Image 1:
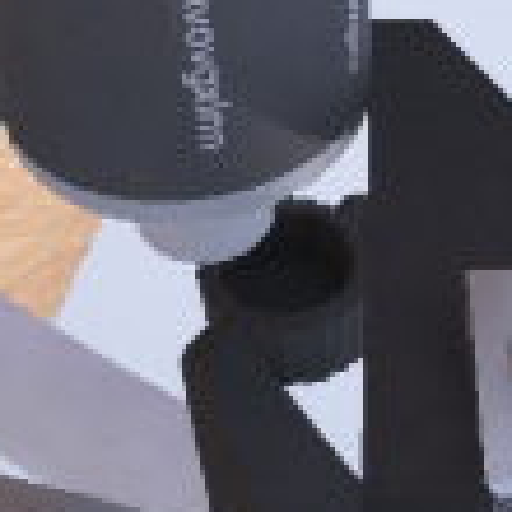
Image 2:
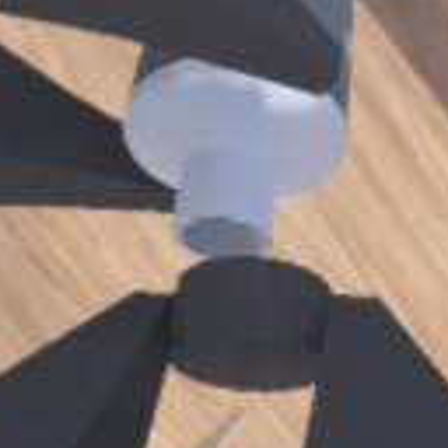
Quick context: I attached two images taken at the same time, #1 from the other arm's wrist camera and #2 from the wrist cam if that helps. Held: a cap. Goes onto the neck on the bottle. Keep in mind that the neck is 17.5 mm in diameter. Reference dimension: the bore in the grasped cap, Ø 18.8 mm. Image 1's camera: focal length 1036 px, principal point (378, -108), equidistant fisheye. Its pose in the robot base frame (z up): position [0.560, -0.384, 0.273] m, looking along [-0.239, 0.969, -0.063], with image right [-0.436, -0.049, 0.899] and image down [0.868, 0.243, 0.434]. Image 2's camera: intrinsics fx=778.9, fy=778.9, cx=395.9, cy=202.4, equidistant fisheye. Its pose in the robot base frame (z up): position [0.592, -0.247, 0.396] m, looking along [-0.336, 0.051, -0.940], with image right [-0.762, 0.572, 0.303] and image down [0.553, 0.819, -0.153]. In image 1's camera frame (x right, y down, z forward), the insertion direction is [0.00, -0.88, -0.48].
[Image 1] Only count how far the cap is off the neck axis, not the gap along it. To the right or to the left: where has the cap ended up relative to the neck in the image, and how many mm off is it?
To the right, 10 mm

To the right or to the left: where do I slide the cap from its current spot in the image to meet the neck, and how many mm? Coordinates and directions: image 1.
To the left, 10 mm
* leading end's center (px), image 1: (286, 260)
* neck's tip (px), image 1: (204, 213)
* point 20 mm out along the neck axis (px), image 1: (220, 311)
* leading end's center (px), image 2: (254, 291)
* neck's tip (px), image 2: (220, 240)
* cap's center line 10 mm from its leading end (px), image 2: (250, 351)
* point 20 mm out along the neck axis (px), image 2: (208, 350)
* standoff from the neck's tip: 12 mm
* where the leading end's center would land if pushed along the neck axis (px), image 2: (261, 224)
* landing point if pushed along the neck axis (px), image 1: (280, 198)

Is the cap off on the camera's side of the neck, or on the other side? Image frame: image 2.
the camera's side

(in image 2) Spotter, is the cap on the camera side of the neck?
Yes
